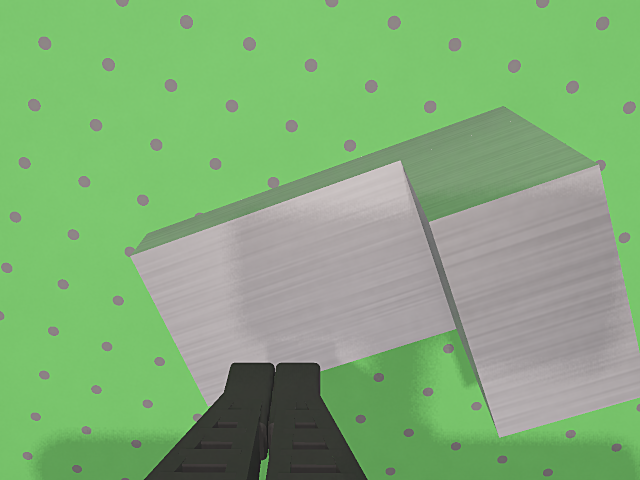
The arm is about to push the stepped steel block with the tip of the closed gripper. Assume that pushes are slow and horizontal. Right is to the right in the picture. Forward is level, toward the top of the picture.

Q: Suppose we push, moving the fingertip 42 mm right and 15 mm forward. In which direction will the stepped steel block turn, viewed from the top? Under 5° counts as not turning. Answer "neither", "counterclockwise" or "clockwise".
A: neither

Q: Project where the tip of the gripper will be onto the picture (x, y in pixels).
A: (507, 309)

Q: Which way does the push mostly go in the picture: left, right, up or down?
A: right

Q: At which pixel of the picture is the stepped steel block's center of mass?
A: (412, 263)

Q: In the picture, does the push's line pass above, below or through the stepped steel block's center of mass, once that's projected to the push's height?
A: Through it
